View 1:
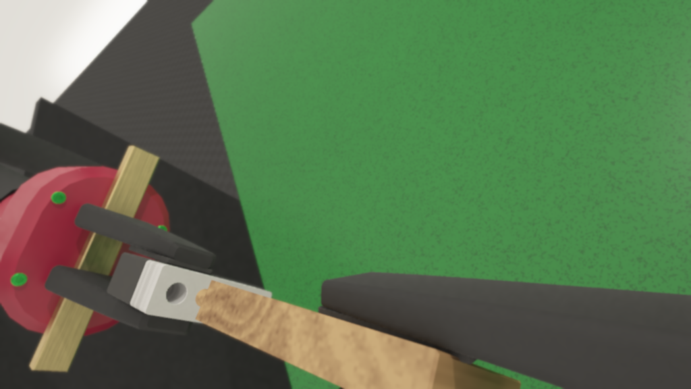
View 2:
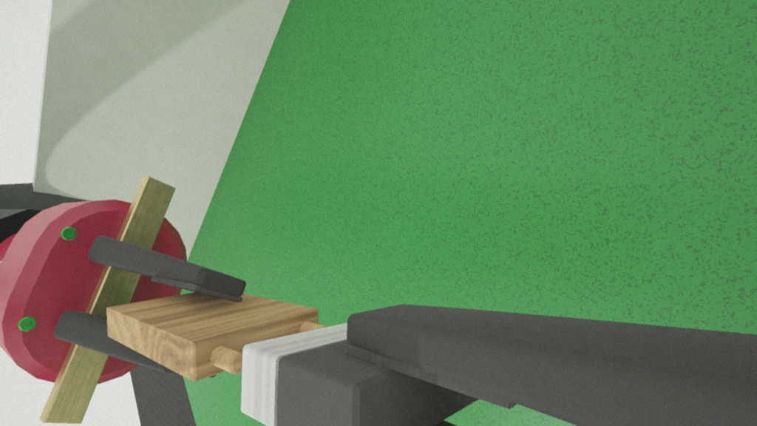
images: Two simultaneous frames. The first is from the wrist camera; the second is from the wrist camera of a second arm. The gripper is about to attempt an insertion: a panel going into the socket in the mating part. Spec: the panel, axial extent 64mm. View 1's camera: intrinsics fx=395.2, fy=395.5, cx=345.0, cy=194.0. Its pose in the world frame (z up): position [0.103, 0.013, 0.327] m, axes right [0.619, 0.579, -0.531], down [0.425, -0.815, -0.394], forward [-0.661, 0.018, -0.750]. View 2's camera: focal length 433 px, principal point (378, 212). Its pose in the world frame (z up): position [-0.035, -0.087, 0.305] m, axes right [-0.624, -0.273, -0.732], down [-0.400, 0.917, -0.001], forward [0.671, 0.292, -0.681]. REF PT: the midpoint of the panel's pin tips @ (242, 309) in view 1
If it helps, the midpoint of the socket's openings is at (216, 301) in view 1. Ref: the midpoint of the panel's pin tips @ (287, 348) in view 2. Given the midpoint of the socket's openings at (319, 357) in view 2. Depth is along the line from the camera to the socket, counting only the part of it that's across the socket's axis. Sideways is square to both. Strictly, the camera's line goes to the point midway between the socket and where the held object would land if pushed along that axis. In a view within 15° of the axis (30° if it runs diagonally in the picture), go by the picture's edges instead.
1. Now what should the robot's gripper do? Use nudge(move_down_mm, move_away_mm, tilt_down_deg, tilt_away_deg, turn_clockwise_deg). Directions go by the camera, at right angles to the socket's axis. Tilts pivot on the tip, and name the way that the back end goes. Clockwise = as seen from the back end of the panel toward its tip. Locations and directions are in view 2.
nudge(-0.2, -0.5, 0, 0, -4)

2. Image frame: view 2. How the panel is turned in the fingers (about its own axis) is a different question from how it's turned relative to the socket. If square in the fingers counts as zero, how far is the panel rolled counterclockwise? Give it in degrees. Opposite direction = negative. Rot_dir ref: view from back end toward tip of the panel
-23.5
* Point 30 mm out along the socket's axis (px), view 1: (286, 328)
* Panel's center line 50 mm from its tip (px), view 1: (406, 370)
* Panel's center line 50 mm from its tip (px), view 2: (186, 315)
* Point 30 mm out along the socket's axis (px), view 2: (241, 332)
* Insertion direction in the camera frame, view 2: [0.75, -0.01, -0.66]
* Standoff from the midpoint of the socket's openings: 11.5 mm
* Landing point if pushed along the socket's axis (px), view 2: (320, 359)
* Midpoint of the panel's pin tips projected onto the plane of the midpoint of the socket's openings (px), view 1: (218, 300)
